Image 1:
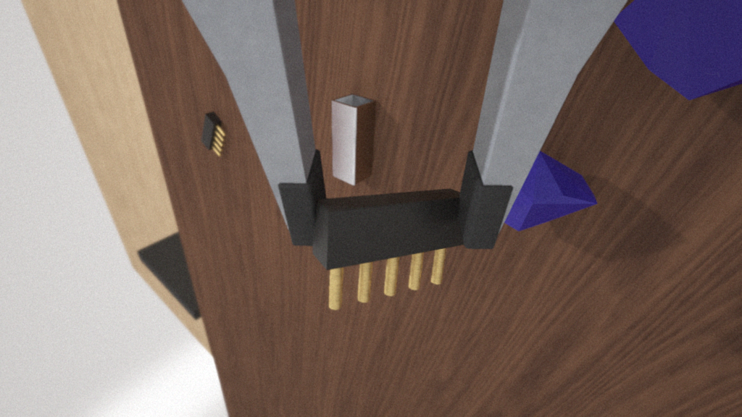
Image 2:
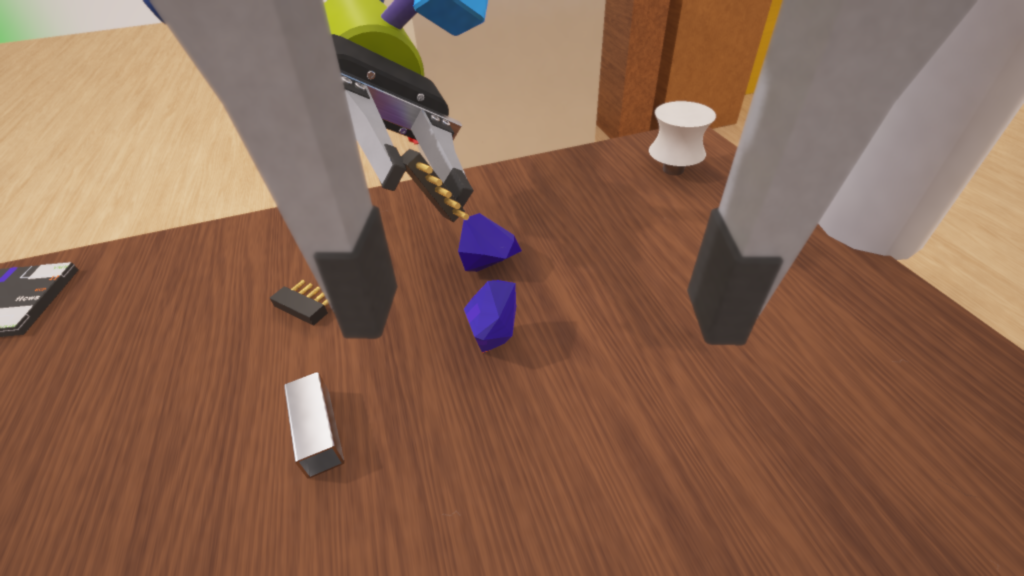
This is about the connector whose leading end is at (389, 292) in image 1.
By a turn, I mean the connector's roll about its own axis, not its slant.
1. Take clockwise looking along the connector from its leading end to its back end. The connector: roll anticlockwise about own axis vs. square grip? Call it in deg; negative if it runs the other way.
-31
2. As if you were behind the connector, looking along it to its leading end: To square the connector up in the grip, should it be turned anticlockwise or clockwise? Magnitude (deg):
clockwise, 31 degrees
